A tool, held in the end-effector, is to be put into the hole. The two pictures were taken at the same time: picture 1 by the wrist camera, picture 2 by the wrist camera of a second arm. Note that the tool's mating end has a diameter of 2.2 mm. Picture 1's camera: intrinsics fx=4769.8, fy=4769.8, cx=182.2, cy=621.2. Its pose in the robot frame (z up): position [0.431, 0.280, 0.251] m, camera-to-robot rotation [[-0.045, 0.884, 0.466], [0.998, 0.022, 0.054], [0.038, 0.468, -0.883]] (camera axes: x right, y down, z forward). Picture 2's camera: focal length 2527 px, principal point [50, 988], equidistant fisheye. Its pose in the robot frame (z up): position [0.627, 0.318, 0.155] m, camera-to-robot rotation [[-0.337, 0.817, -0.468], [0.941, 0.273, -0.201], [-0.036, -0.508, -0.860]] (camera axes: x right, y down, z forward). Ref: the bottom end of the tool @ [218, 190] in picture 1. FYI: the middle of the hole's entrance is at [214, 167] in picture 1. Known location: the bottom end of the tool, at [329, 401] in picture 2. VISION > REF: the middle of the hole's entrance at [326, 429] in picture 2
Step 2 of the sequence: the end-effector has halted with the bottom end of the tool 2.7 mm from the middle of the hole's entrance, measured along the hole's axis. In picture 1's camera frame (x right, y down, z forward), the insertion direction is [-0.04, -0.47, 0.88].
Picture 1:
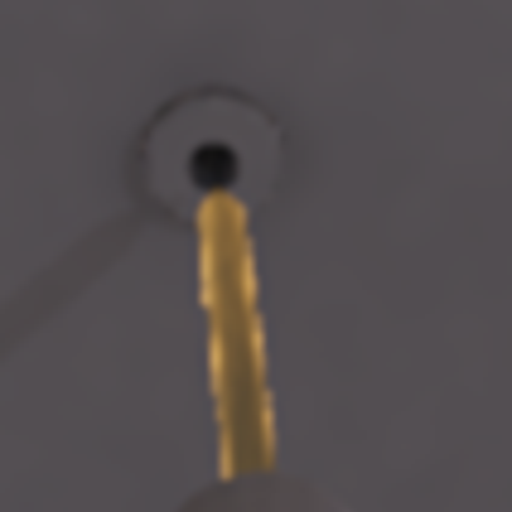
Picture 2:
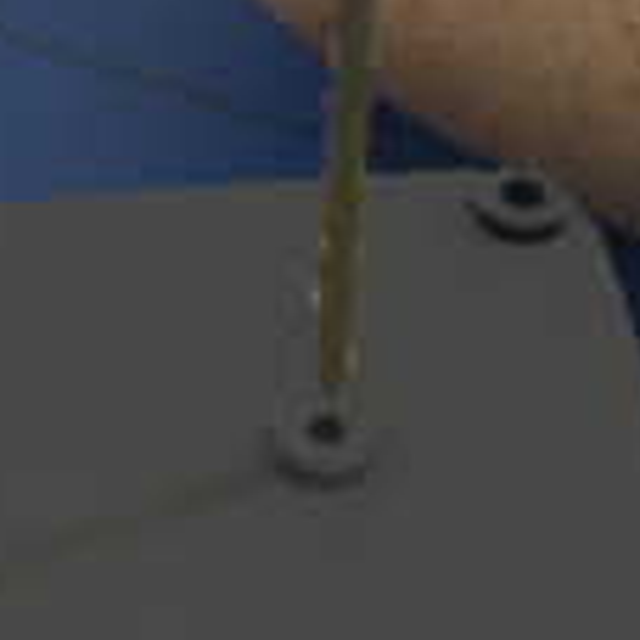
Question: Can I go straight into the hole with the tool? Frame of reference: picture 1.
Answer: Yes. It's lined up and straight, so push it straight in.
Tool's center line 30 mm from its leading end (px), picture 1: [249, 465]
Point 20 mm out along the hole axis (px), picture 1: [233, 339]
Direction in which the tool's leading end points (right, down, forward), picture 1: [-0.04, -0.47, 0.88]
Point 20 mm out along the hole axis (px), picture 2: [342, 195]
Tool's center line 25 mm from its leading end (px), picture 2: [349, 95]
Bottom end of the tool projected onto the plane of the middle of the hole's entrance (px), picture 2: [327, 431]
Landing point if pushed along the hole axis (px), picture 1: [215, 168]
